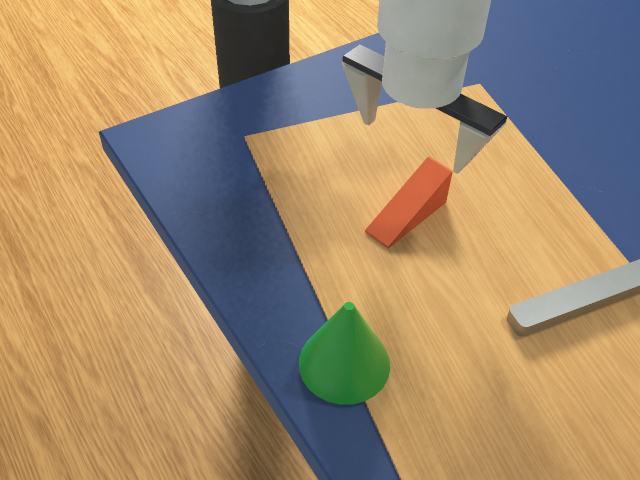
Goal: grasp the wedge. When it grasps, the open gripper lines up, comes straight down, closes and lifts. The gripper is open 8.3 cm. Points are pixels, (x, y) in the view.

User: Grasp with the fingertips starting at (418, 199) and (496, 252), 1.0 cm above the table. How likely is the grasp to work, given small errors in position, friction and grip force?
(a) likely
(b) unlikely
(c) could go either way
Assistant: b
